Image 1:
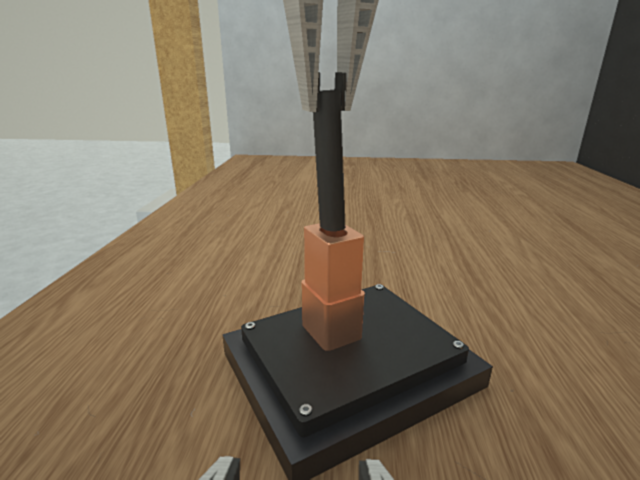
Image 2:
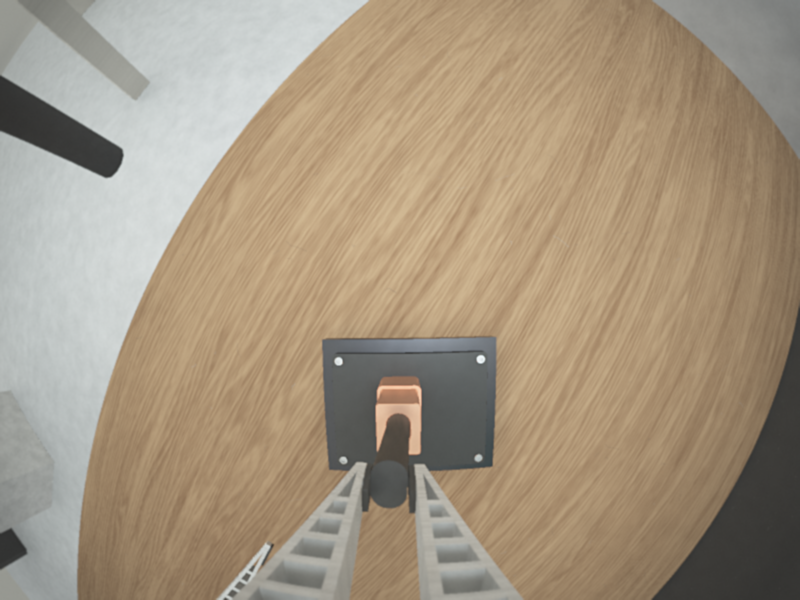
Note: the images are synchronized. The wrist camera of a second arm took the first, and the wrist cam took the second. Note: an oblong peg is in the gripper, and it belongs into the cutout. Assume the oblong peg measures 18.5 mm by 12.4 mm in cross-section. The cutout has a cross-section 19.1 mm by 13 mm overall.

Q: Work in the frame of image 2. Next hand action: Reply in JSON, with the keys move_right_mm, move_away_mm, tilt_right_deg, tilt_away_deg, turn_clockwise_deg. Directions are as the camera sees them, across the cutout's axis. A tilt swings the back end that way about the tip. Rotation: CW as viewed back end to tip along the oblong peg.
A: {"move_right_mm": 0.0, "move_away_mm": 1.0, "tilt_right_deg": 2, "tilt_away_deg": 5, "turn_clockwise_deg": -2}
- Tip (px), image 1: (332, 226)
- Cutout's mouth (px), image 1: (333, 231)
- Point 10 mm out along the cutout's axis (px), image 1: (333, 214)
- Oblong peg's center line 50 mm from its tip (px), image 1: (328, 138)
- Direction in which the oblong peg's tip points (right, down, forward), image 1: [0.06, 0.94, 0.34]
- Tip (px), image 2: (398, 429)
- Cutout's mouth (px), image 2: (398, 430)
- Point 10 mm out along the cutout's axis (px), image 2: (398, 436)
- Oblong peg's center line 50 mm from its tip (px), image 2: (393, 460)
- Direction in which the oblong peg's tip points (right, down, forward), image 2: [0.02, 0.14, 0.99]
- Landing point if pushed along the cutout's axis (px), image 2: (398, 428)
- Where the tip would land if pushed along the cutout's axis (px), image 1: (332, 230)

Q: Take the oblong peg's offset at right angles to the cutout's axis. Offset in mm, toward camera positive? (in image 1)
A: -0.9 mm

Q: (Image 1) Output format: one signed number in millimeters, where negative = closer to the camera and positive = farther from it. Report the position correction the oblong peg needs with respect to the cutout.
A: -0.9

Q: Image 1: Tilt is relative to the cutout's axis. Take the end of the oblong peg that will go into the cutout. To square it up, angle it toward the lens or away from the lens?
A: Away from the lens
